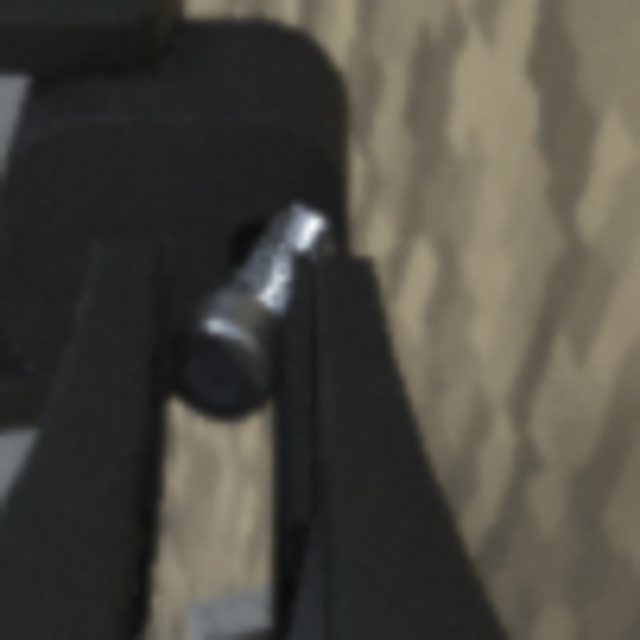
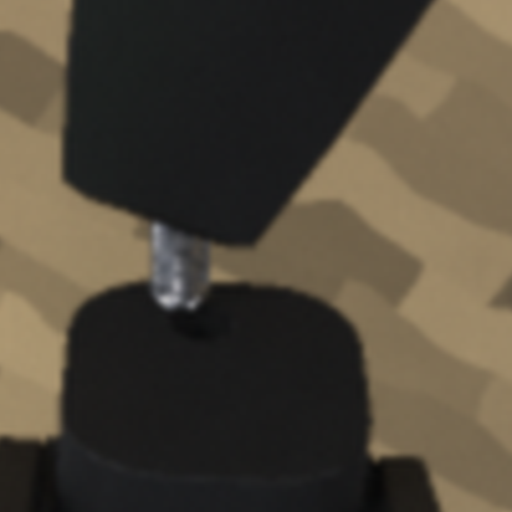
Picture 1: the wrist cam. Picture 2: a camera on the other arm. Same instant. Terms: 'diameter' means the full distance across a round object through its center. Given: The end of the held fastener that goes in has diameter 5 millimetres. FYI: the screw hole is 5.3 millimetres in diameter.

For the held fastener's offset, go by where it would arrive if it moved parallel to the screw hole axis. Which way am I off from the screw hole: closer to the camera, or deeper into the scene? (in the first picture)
Closer to the camera.
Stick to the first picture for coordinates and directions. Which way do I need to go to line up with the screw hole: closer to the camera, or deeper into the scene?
Deeper into the scene.
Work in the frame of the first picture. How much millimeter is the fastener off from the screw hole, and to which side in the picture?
3 mm to the right
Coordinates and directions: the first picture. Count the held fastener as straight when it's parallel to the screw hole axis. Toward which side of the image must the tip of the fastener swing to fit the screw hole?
Left
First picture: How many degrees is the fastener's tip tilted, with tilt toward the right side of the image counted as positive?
15°
